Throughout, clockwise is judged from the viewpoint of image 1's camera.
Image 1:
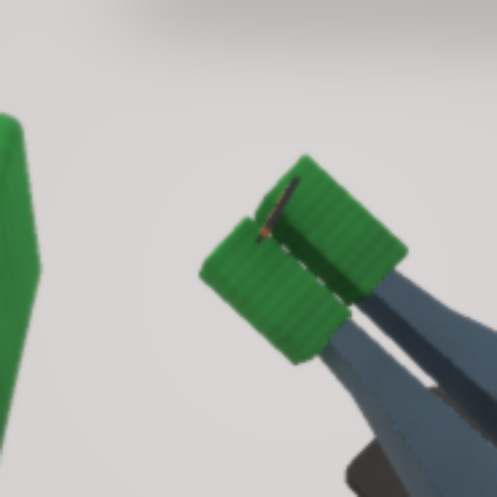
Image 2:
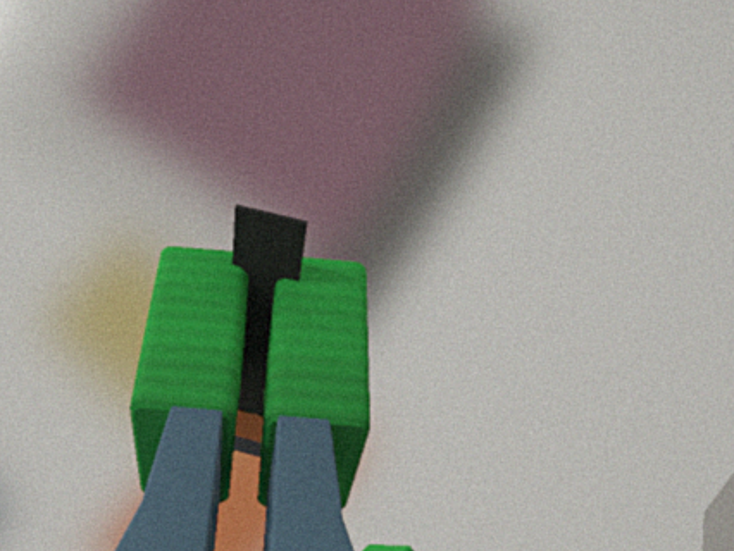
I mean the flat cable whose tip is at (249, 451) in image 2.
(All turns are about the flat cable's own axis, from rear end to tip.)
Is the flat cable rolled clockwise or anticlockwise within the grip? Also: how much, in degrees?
anticlockwise, 13°
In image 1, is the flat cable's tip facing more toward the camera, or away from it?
toward
